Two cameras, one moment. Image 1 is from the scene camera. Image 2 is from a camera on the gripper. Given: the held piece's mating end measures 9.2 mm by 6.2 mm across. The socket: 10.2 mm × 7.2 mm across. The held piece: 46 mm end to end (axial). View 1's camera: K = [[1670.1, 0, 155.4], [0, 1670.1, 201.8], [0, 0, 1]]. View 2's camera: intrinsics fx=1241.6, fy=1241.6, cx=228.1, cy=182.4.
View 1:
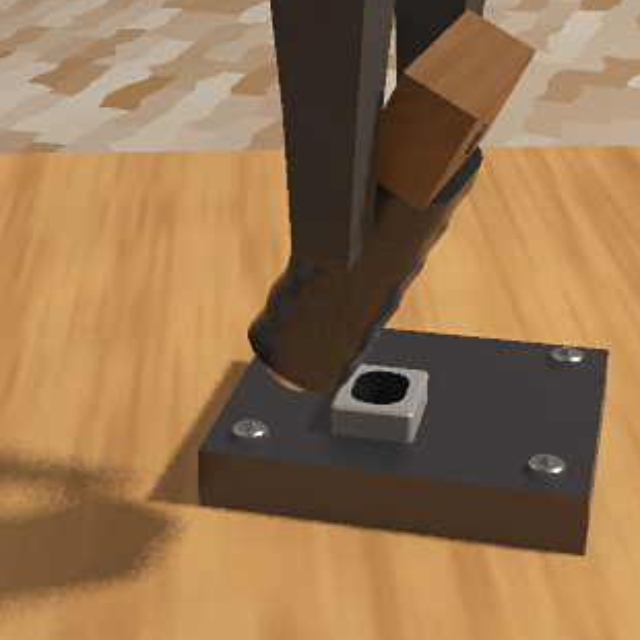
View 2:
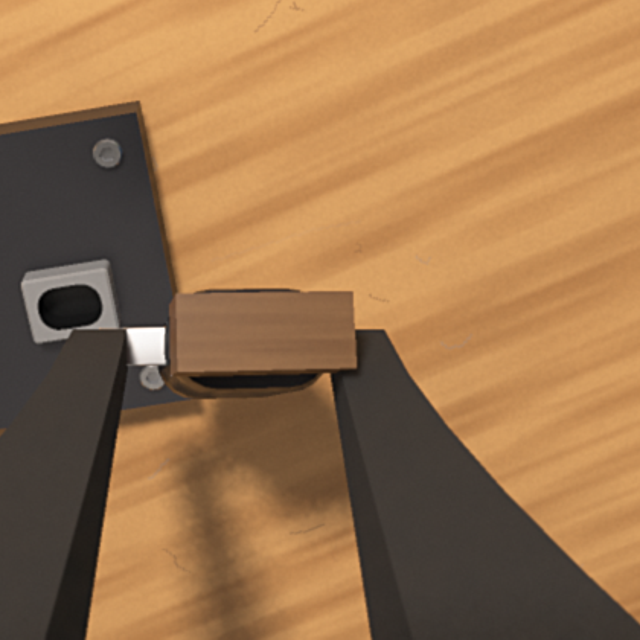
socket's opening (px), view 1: (380, 387)
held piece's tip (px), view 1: (296, 365)
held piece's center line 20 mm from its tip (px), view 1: (366, 244)
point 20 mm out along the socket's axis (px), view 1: (383, 247)
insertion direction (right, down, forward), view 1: [0.03, 0.94, 0.34]
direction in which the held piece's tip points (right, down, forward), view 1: [-0.34, 0.74, 0.58]
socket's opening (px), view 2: (70, 307)
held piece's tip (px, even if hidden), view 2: (223, 355)
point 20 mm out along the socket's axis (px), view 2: (53, 361)
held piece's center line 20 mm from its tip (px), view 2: (239, 346)
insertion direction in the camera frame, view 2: [0.00, -0.29, 0.96]
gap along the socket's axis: 13.2 mm
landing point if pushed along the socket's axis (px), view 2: (224, 319)
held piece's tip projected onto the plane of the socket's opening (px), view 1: (296, 464)
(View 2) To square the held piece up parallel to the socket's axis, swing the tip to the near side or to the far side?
near side
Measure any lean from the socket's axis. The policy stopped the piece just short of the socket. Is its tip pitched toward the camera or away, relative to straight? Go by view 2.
Its tip is pitched away from the camera.
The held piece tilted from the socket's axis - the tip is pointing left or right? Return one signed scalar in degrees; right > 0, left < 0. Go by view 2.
-2
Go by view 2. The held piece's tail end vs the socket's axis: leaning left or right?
right
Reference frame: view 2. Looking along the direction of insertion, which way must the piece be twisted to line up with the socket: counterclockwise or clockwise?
counterclockwise
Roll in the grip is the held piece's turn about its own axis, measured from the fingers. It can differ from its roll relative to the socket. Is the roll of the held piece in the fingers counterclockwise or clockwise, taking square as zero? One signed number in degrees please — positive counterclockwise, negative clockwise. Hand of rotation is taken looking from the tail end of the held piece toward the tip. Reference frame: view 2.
+2
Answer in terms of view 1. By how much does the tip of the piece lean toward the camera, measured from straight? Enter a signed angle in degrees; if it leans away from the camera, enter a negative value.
-17°
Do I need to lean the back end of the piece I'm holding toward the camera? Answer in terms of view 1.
No.
